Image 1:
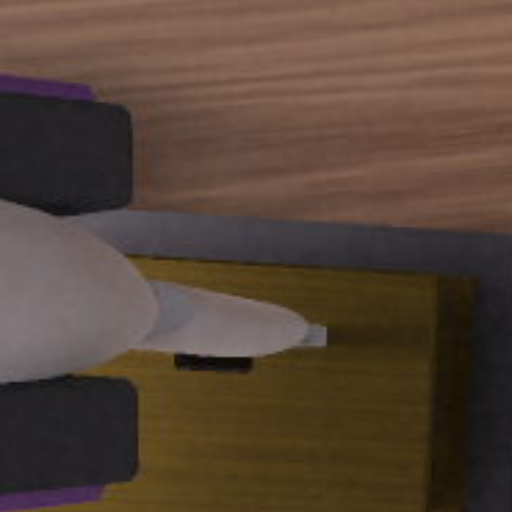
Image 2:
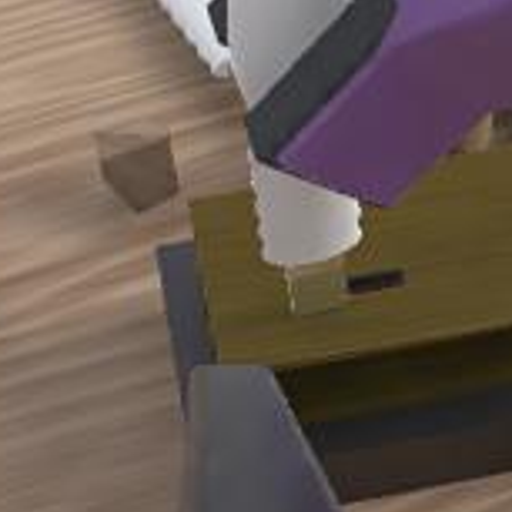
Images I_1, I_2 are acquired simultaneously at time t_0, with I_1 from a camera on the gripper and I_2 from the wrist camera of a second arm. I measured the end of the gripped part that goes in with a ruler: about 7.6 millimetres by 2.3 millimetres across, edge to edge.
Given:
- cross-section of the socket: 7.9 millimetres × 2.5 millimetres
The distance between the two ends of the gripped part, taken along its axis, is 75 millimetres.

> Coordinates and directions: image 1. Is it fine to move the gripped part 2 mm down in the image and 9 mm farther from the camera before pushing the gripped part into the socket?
No. Swing the gripped part's rear end 4.0 degrees down in the image and 3.4 degrees farther from the camera, pivoting on its tip. Turn it 3.8 degrees clockwise, as seen from its rear end. Then make that move, and guide it straight in.
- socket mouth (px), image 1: (213, 356)
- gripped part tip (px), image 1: (292, 337)
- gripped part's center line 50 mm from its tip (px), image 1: (43, 300)
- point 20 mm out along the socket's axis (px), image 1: (114, 364)
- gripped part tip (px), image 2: (318, 304)
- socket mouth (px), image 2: (374, 281)
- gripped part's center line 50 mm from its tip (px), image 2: (294, 79)
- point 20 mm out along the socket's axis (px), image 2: (375, 191)
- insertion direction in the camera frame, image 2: [0.04, 0.68, 0.73]
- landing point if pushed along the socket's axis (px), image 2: (318, 307)
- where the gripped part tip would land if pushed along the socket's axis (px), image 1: (295, 337)
